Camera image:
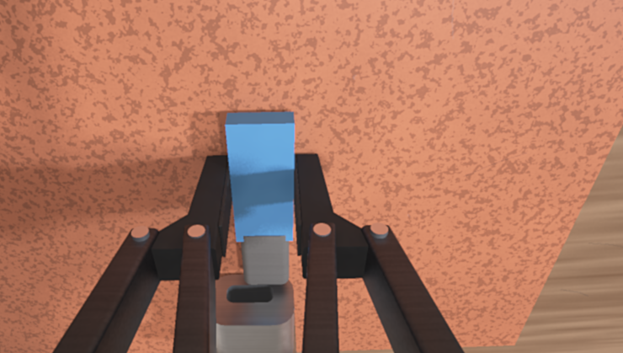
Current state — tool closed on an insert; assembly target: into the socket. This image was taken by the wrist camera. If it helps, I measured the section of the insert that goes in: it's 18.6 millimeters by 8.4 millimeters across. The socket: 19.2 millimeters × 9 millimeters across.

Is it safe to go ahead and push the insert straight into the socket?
Not yet. Move the insert 7.2 mm left and 5.0 mm closer to the camera. Then guide it straight in.
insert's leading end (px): (266, 276)
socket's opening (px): (250, 293)
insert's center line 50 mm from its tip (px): (262, 180)
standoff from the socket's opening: 3.9 mm
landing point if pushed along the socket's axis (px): (266, 282)
